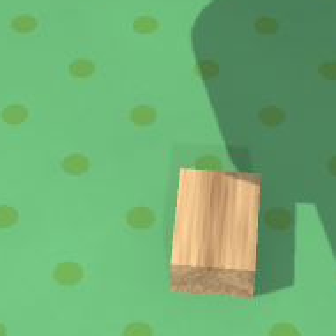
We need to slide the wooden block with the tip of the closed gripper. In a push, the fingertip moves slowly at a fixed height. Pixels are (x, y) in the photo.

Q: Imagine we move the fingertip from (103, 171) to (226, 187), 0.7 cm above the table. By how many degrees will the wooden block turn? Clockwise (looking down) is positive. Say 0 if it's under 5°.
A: 37
